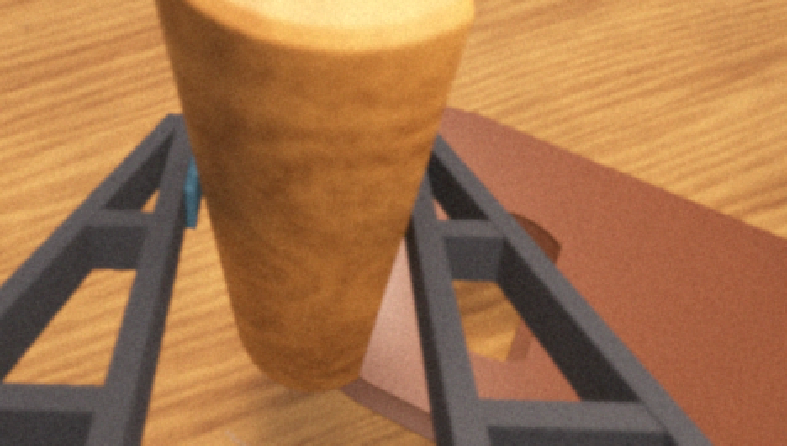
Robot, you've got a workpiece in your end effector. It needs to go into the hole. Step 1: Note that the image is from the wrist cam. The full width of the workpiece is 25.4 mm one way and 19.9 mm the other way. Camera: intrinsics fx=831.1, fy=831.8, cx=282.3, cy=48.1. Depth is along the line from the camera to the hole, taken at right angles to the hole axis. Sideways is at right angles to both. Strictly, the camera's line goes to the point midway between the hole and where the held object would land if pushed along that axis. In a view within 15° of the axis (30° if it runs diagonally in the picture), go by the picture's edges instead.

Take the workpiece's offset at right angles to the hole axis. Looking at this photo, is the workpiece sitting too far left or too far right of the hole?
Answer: It's sitting too far left.
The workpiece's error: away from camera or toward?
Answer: Toward the camera.
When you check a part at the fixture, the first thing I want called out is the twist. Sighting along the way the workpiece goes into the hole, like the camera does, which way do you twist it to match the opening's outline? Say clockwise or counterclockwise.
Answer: clockwise
